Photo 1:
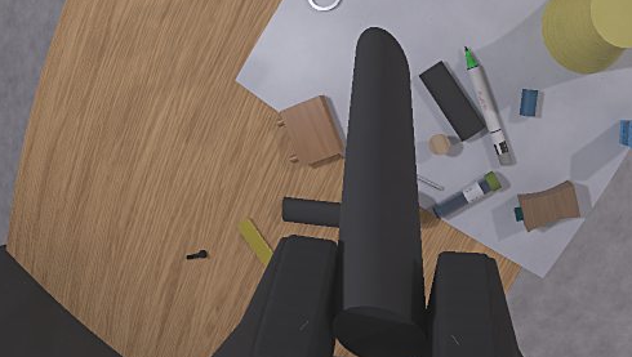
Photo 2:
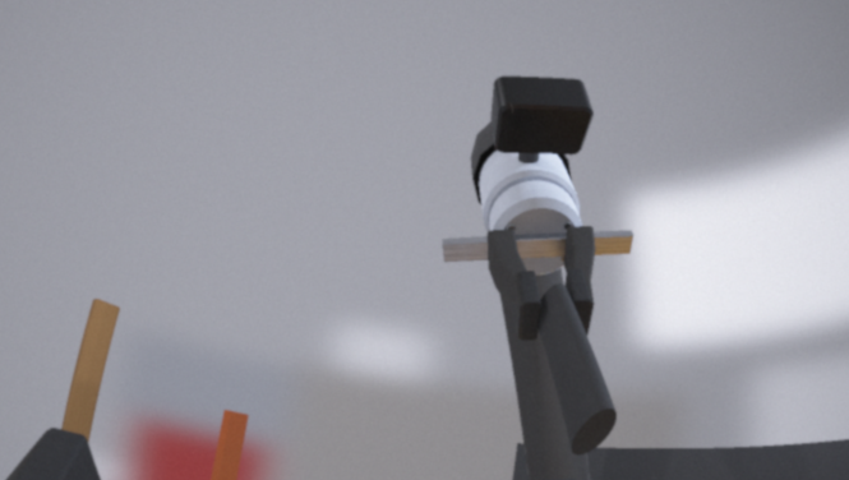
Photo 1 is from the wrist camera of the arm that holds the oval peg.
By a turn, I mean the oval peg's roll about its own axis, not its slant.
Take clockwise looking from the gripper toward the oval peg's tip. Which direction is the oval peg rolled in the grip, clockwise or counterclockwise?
Counterclockwise
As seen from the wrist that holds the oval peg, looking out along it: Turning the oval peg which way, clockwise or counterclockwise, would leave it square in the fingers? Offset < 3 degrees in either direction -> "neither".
Clockwise
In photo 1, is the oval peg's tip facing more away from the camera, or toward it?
Away
